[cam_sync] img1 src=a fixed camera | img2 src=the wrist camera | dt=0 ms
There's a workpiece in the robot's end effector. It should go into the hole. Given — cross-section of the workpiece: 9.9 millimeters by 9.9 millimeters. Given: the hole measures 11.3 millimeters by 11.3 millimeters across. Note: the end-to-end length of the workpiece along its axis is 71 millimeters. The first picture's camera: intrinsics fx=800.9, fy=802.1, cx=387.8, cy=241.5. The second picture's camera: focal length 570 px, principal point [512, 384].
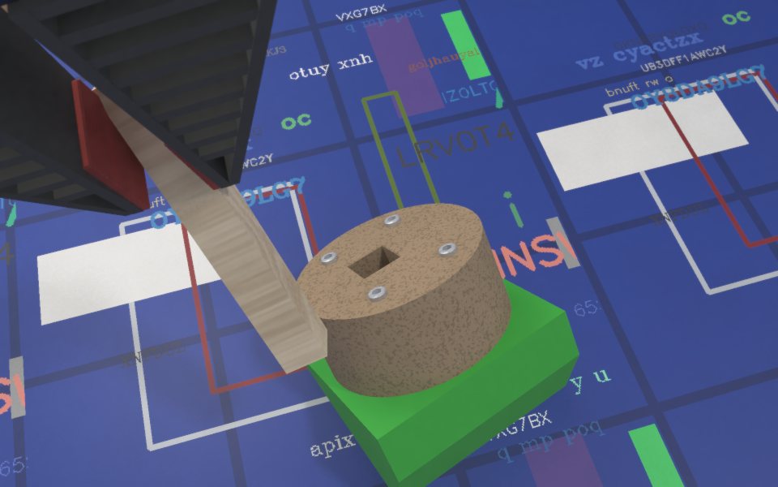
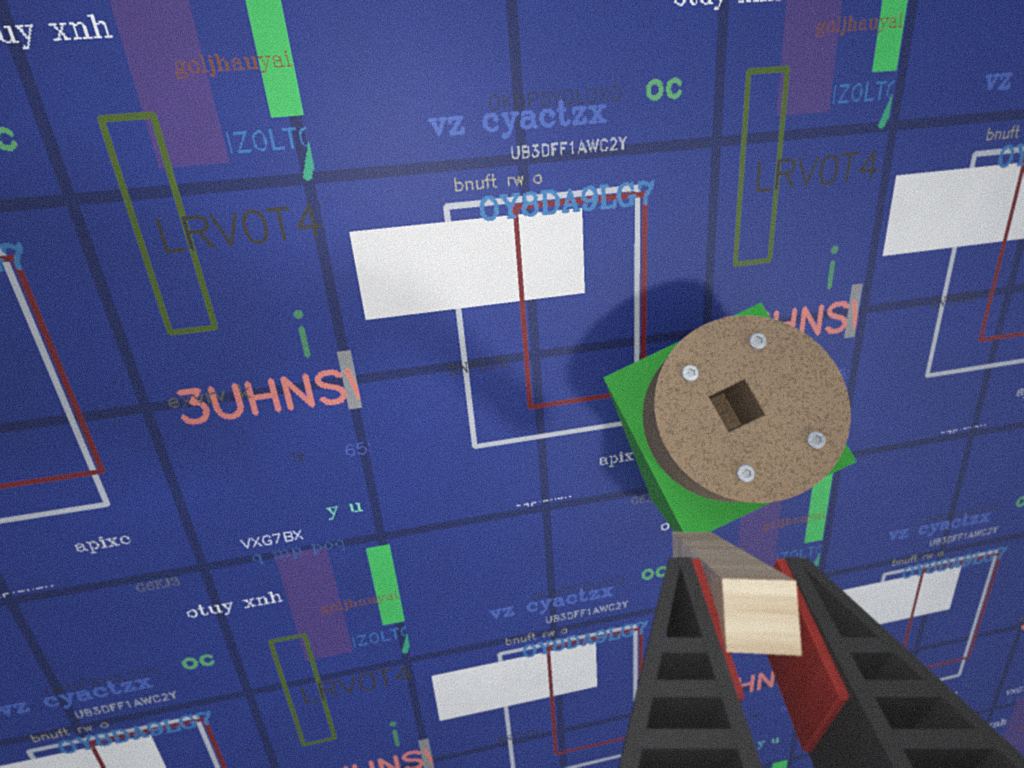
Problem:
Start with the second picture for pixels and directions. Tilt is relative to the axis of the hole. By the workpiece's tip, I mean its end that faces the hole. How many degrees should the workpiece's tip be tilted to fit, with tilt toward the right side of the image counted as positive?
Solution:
-5°

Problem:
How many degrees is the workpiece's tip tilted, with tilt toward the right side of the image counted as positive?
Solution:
5°

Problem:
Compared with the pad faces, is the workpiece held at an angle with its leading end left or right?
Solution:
Right

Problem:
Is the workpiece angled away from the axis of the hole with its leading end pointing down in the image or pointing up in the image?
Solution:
Up

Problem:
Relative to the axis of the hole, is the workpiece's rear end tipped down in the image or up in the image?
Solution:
Down

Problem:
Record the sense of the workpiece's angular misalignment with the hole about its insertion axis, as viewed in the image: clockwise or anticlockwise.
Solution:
clockwise

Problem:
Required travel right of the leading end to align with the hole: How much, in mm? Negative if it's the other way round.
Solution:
+15.5

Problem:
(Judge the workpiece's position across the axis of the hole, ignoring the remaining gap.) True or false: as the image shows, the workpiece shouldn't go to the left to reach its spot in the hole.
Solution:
True

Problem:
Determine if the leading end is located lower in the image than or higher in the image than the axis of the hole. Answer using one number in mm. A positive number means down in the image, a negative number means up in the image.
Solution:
+39.3
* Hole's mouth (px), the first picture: [373, 261]
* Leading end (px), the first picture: [307, 351]
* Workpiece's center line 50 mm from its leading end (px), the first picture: [184, 165]
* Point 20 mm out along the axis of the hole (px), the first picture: [344, 196]
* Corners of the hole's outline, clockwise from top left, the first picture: [347, 265], [381, 244], [400, 256], [364, 278]
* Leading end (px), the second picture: [692, 551]
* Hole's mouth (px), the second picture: [736, 405]
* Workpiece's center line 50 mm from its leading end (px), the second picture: [731, 588]
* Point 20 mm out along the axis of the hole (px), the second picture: [761, 392]
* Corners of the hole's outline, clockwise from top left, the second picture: [708, 396], [744, 378], [765, 414], [728, 432]
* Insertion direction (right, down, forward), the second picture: [0.09, 0.19, 0.98]
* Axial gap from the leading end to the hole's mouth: 4.3 mm
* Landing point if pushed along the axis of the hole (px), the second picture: [688, 549]
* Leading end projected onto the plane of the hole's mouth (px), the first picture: [315, 366]

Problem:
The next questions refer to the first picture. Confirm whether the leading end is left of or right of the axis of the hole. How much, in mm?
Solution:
Left, 23.7 mm
